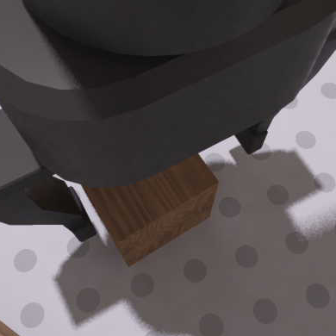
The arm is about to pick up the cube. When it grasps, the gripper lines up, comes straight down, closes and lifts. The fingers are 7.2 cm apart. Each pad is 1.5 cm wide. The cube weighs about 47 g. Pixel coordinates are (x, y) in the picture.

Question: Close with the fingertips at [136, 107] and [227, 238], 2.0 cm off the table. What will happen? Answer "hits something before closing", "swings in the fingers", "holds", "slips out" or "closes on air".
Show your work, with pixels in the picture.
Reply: Way in: clear.
The fingers overlap it by 2.3 cm from their tips.
Width at the pads: 4.2 cm
Once gripped, the pads press on it head-on.
Weight: about 47 g
Center of mass: [142, 186], 1.8 cm horizontally from the middle of where it's gripped
The pads can hold that.
Answer: holds
